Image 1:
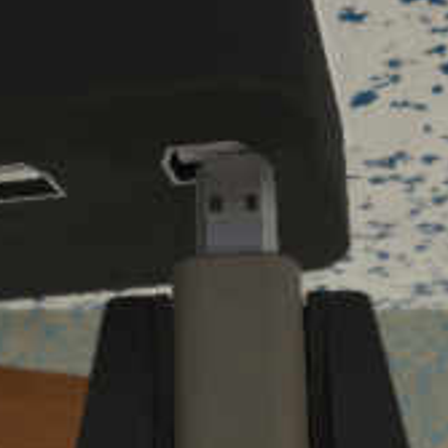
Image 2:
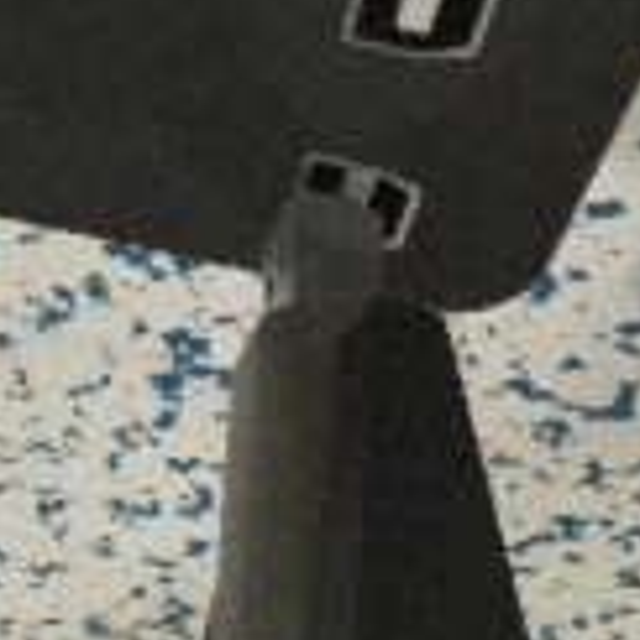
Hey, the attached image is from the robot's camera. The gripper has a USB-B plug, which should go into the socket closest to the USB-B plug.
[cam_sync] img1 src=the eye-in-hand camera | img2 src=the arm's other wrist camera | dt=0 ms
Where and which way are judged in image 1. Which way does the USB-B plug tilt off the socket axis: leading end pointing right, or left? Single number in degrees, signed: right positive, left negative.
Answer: +1

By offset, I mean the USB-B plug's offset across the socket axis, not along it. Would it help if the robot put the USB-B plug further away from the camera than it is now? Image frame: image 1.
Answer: No

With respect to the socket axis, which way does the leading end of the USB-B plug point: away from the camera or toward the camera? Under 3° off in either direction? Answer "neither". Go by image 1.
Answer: away

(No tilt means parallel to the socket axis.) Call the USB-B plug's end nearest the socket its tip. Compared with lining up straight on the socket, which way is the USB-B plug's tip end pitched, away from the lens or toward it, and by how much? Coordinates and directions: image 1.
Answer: Away from the lens, 6°

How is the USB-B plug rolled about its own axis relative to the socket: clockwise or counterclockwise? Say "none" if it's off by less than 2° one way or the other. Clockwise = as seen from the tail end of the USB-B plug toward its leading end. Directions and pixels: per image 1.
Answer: clockwise

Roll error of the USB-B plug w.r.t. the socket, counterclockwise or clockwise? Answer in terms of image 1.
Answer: clockwise

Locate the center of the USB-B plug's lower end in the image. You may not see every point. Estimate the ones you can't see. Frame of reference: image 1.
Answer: (234, 170)

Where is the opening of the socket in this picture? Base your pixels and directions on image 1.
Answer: (210, 162)

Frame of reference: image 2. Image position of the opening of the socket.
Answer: (352, 205)

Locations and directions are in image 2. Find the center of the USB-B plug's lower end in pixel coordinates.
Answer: (325, 224)

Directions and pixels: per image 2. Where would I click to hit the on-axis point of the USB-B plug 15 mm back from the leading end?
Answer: (322, 391)

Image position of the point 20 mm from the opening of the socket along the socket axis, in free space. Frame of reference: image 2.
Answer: (320, 429)

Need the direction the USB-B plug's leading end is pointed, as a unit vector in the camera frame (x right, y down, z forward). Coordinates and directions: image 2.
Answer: [-0.02, -0.73, 0.69]

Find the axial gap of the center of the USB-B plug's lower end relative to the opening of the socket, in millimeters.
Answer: 0.5

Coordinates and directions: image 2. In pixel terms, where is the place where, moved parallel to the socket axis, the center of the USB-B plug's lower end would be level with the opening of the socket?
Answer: (326, 219)

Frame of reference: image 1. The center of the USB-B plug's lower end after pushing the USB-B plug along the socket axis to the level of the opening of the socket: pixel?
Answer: (234, 166)

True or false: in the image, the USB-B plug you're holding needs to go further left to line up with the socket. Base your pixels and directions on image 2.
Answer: False

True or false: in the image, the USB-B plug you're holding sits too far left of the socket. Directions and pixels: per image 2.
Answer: True
